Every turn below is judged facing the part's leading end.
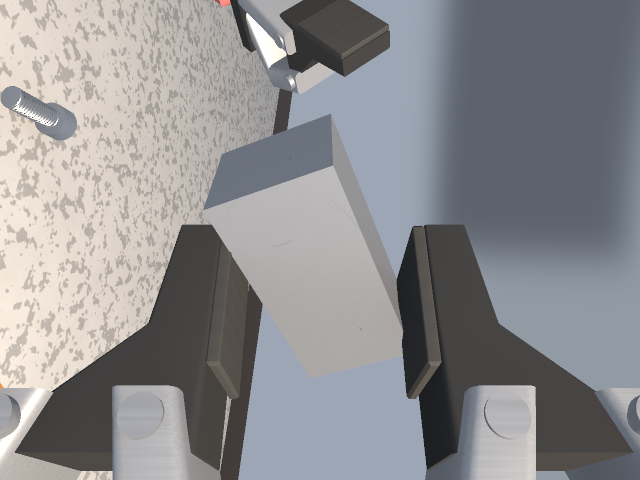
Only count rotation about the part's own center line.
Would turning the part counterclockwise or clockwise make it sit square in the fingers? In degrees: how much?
counterclockwise, 21.4°
